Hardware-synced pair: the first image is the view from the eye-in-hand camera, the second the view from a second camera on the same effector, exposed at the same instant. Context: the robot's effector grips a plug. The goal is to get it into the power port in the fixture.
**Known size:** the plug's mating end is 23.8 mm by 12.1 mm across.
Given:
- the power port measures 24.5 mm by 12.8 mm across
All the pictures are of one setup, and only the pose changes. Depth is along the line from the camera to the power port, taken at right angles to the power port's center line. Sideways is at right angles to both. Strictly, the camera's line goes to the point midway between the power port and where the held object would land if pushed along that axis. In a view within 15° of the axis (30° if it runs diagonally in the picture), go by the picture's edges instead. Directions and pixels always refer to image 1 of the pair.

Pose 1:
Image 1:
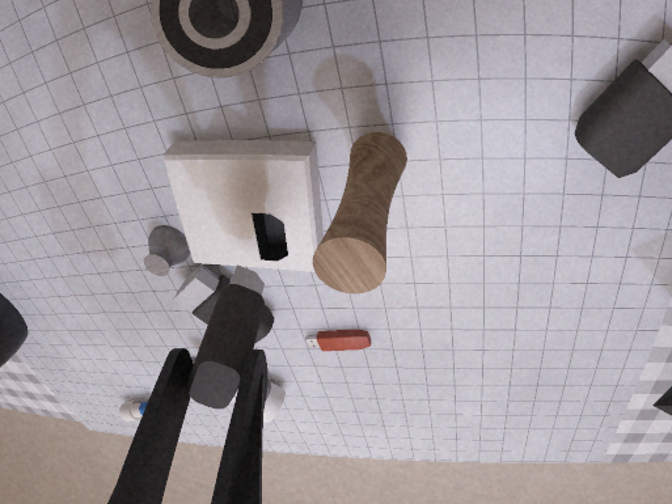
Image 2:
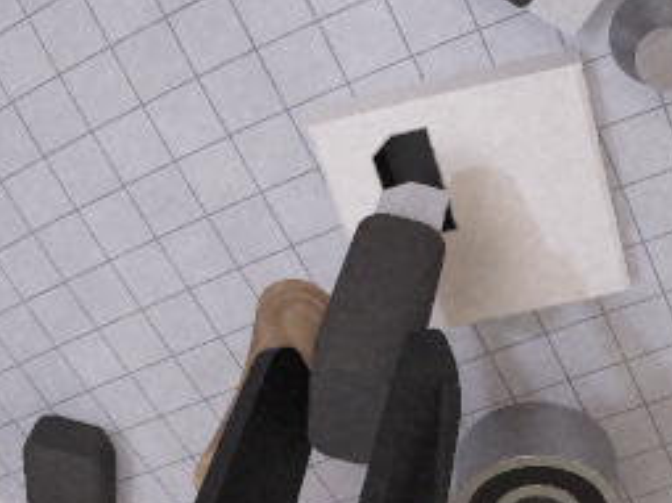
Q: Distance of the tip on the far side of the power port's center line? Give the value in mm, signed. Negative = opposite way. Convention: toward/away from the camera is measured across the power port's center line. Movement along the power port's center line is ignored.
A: 5
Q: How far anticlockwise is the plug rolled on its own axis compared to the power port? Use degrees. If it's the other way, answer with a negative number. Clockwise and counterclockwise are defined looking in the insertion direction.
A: -27
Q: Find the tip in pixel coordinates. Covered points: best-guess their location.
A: [242, 293]

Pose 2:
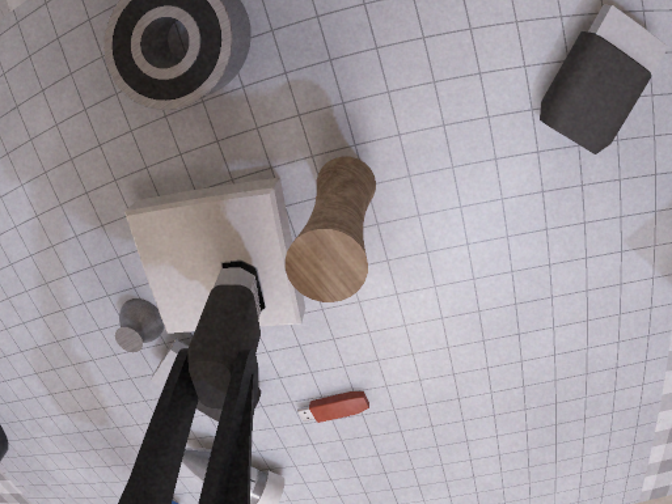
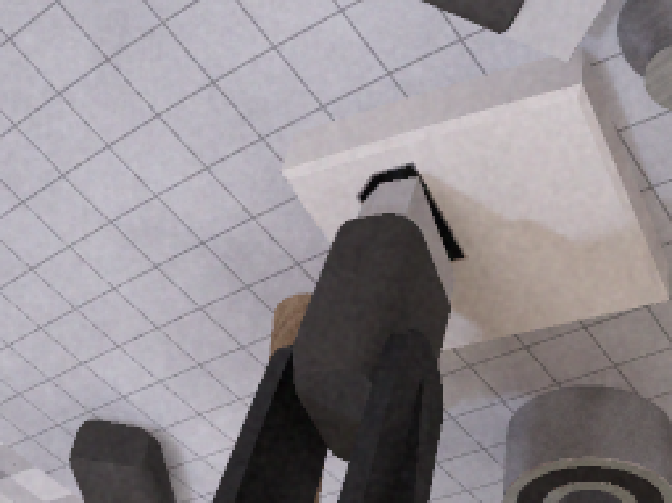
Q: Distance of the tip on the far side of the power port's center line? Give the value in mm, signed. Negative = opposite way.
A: 0
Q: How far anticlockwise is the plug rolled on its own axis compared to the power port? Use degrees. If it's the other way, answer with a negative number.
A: -6
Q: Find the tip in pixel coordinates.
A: [242, 293]
